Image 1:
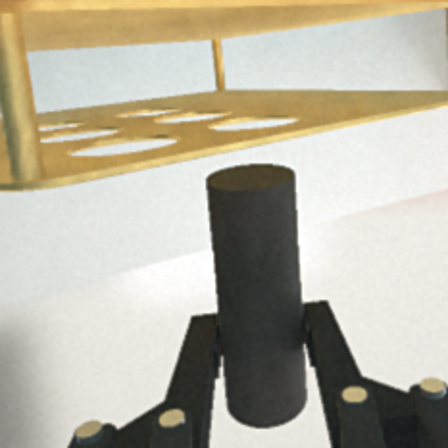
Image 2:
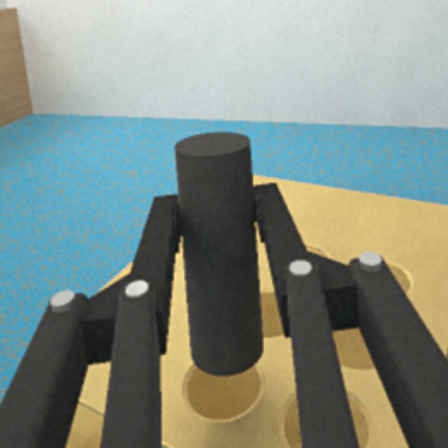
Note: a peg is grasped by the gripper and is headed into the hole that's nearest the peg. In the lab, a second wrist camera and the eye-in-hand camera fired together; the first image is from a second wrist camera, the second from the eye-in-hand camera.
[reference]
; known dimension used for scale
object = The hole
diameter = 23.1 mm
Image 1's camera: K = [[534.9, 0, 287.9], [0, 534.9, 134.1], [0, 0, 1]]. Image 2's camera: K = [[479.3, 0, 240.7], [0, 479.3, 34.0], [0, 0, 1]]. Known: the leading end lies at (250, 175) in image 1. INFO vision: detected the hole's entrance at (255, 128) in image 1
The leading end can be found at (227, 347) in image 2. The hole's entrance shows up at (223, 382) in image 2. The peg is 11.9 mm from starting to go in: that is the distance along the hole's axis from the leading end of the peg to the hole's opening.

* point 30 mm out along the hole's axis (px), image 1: (266, 243)
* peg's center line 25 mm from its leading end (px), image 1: (257, 267)
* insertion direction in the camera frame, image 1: [-0.09, -0.98, -0.15]
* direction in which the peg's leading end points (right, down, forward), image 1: [-0.05, -0.97, -0.22]
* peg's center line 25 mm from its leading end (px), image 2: (221, 269)
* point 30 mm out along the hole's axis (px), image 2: (214, 295)
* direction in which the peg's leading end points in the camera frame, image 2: [0.07, 0.99, 0.08]
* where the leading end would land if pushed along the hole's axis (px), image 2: (230, 381)
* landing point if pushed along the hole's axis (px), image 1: (246, 128)
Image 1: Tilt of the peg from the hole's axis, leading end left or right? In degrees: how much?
1° right
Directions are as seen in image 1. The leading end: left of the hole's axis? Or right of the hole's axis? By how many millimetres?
2.2 mm left
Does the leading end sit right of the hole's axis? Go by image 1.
no
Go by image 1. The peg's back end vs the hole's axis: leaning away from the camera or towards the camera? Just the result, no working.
away
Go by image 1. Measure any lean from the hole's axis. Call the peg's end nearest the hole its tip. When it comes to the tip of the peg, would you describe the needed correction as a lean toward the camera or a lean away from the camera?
Away
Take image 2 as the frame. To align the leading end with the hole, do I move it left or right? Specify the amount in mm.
2.2 mm left
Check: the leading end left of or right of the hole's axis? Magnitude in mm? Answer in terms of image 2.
2.2 mm right
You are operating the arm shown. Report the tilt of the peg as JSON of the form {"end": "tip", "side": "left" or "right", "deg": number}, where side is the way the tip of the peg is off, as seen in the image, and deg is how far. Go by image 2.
{"end": "tip", "side": "left", "deg": 2}
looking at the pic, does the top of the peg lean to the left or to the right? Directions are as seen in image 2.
right
